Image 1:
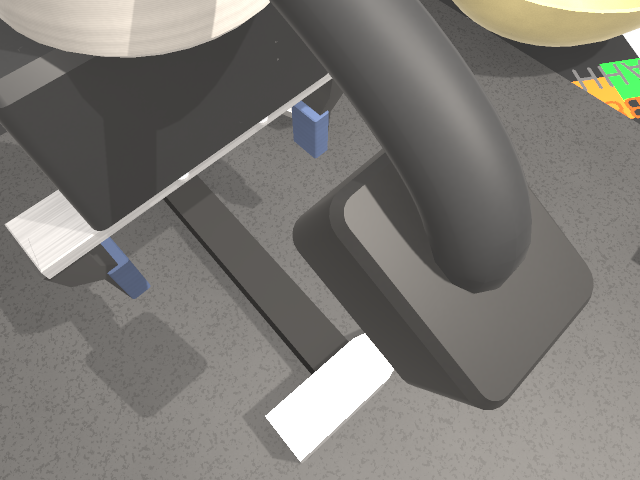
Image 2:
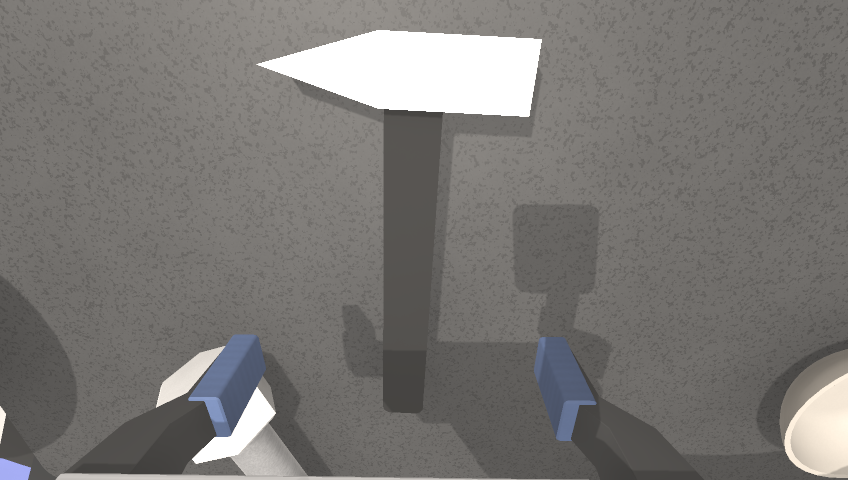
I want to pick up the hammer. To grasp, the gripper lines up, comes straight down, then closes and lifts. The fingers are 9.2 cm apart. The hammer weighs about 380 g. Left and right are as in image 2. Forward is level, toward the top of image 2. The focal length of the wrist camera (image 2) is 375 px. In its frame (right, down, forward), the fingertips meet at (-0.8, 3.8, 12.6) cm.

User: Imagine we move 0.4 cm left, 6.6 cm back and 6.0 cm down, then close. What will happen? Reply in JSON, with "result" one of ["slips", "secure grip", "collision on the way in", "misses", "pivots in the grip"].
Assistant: {"result": "pivots in the grip"}
